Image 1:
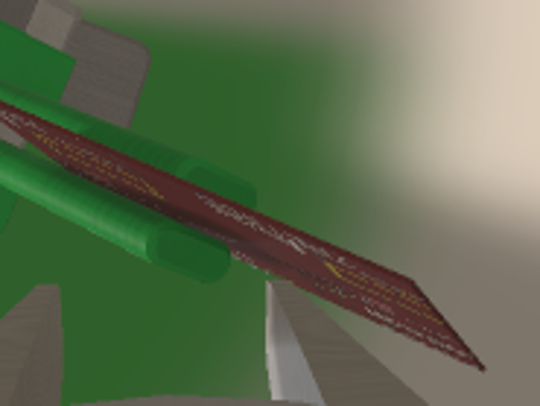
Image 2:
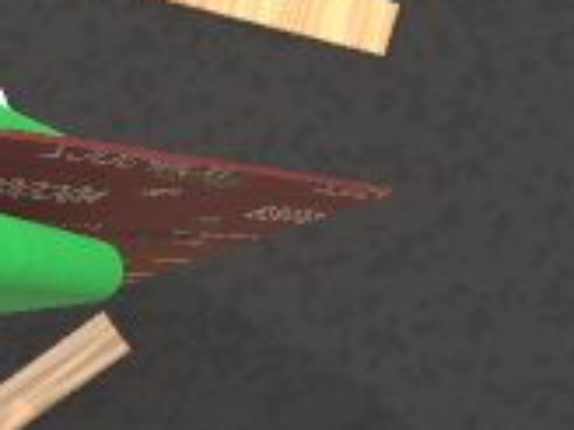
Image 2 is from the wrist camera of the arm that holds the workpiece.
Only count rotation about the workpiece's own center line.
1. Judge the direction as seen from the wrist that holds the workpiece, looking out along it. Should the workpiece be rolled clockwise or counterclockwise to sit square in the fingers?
clockwise
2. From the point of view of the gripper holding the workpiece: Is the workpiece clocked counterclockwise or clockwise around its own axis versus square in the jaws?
counterclockwise
